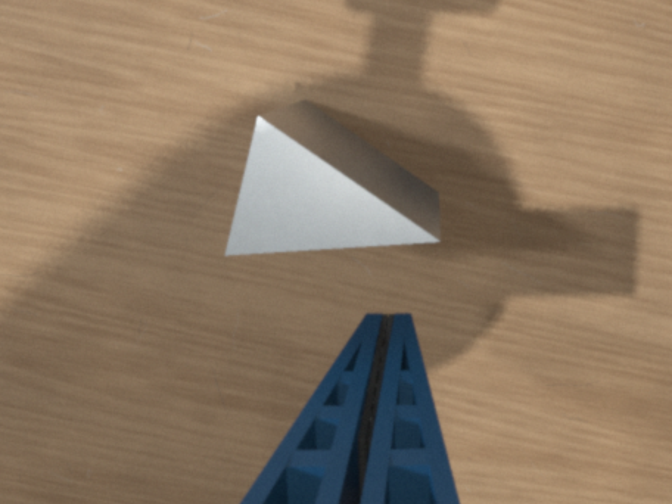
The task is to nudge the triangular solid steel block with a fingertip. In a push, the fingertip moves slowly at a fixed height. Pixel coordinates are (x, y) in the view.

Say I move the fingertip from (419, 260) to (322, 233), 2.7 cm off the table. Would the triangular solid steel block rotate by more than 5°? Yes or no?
No
